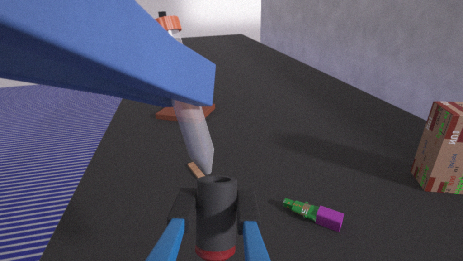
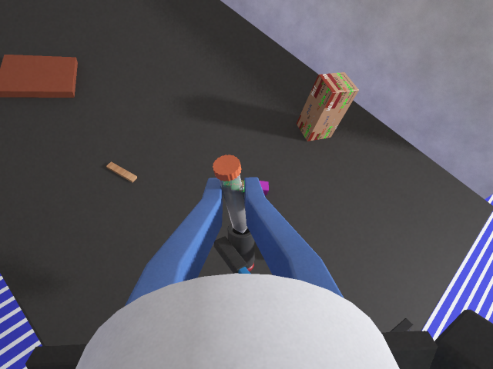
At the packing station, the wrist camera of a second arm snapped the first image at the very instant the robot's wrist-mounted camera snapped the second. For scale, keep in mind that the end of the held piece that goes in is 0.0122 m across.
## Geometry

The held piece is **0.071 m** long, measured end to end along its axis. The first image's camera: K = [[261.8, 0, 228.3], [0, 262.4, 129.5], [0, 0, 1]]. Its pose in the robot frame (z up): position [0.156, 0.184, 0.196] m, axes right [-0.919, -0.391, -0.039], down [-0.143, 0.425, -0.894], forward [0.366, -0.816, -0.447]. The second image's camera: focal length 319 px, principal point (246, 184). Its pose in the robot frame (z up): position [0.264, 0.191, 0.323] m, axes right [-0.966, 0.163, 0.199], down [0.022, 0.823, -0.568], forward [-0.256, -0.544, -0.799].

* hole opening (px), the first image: (217, 179)
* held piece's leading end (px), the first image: (208, 173)
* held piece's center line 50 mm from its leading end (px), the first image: (176, 71)
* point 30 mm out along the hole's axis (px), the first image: (218, 120)
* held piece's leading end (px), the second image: (242, 231)
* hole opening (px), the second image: (241, 228)
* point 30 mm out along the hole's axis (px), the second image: (241, 194)
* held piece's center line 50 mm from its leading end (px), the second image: (232, 188)
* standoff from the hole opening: 4.4 mm
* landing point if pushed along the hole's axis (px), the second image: (242, 236)
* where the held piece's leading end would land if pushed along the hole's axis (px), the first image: (207, 182)
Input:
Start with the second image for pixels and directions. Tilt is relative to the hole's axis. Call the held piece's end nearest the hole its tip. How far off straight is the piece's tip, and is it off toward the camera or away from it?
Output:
20°, away from the camera
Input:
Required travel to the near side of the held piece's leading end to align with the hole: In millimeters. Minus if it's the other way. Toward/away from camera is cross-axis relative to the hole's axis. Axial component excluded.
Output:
-8.7
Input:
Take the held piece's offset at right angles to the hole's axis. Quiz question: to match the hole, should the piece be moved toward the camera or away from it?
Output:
Away from it
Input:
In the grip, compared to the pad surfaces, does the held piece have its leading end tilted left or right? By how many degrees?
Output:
right, 8 degrees
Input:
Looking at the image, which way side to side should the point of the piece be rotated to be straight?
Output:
Left
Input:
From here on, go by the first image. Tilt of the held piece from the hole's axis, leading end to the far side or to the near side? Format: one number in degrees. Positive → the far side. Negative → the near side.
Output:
11
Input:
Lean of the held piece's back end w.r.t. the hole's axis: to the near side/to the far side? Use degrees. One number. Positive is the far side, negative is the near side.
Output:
-11
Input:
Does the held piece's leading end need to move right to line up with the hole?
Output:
yes
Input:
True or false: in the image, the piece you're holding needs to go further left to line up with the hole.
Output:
False
